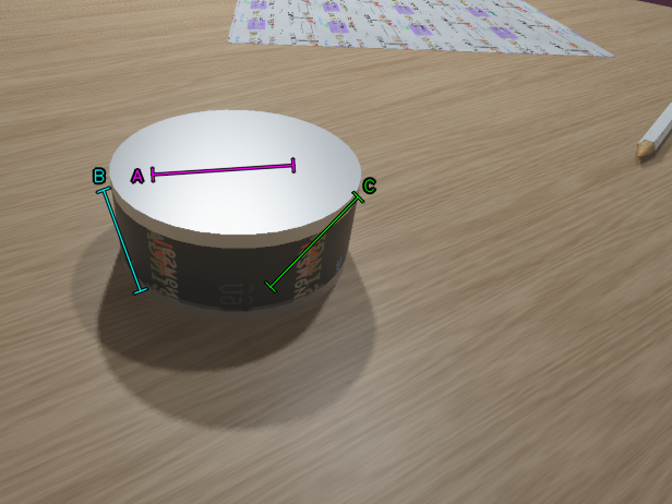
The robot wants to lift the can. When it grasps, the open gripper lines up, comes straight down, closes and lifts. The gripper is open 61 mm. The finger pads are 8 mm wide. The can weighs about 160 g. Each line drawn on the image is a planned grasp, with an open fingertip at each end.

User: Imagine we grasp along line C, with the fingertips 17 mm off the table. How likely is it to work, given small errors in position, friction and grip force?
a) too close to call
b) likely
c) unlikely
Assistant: c
